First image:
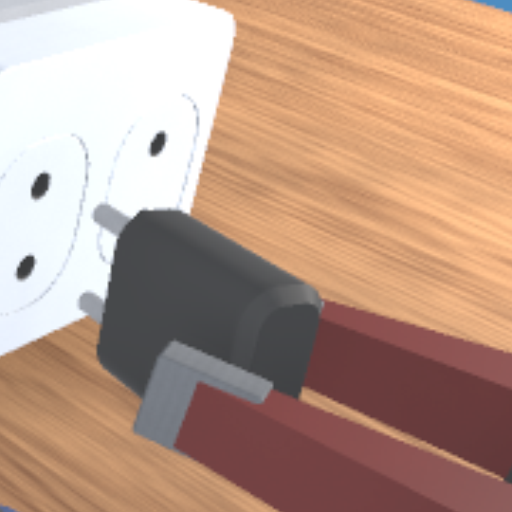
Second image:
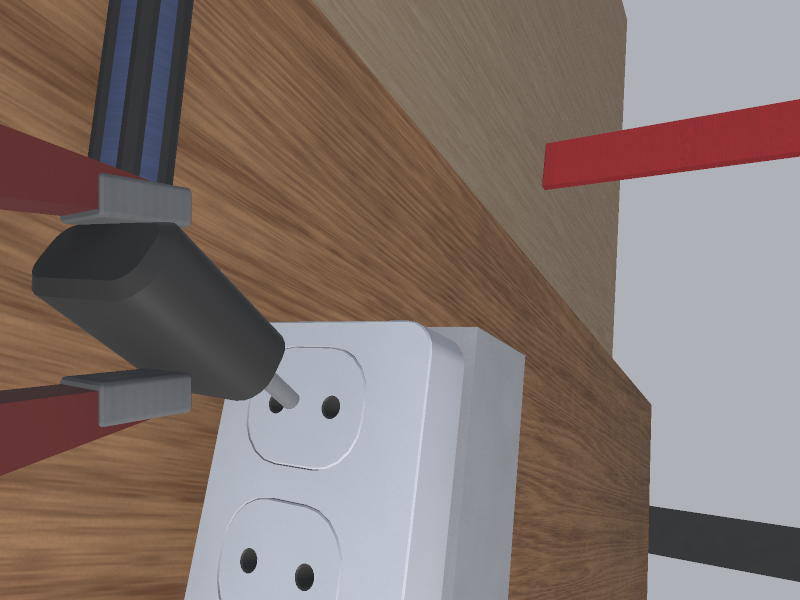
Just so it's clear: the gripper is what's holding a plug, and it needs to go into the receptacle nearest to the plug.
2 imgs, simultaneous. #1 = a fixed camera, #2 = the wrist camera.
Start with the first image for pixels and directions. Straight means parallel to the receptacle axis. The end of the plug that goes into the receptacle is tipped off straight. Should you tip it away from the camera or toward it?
toward
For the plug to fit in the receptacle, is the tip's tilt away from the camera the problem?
Yes
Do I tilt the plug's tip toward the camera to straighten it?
Yes.
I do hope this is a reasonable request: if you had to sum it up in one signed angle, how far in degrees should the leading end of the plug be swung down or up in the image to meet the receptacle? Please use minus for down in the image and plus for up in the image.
-5°
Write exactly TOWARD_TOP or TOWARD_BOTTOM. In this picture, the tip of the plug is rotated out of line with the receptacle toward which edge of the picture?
TOWARD_TOP
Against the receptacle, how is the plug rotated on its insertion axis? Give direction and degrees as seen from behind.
Clockwise 2°
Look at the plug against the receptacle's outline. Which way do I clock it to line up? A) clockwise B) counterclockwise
B
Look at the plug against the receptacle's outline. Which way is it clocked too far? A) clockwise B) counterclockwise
A
